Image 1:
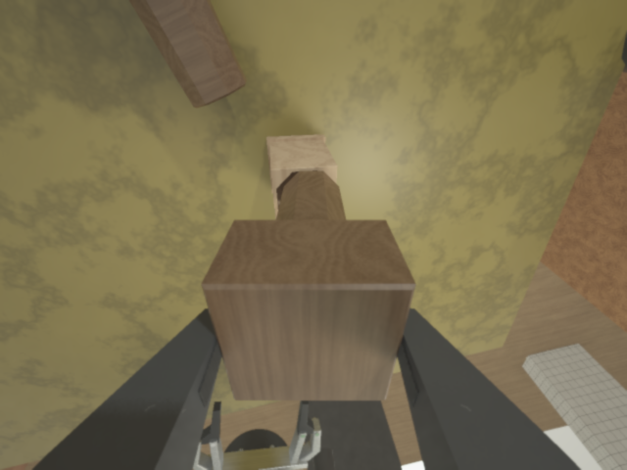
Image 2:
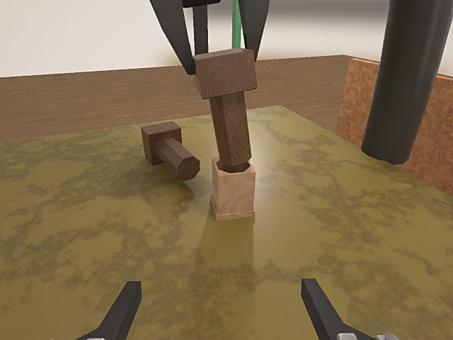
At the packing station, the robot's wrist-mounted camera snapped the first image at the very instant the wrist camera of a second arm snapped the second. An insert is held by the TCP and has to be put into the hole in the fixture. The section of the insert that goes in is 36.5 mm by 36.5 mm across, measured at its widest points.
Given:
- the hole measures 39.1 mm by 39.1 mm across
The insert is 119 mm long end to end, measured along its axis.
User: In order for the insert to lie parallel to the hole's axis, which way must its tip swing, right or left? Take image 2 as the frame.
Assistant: Left
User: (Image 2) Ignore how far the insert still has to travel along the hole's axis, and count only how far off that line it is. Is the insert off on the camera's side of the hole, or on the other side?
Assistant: the other side
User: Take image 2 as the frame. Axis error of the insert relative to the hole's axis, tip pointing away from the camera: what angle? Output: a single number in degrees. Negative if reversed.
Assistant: -3
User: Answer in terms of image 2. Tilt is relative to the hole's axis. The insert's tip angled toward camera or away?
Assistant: toward
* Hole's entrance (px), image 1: (305, 197)
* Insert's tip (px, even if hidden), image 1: (311, 196)
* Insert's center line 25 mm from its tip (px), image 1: (311, 213)
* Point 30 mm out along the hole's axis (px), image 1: (311, 220)
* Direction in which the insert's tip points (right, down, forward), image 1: [0.00, -0.53, 0.85]
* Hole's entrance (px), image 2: (232, 164)
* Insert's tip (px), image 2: (235, 159)
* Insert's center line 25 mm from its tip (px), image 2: (232, 139)
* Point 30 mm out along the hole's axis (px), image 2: (233, 141)
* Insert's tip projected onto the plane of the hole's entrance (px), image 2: (235, 162)
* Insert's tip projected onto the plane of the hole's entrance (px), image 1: (310, 192)
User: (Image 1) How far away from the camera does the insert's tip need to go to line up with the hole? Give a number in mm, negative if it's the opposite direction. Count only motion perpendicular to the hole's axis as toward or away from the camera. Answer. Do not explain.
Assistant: 2
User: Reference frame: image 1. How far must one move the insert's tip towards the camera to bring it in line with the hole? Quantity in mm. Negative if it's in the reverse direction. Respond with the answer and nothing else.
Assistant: -2
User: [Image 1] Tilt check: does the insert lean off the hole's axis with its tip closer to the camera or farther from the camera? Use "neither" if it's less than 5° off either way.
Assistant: Farther
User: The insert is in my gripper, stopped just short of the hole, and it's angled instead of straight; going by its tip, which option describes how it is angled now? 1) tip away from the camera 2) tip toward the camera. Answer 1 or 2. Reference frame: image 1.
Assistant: 1
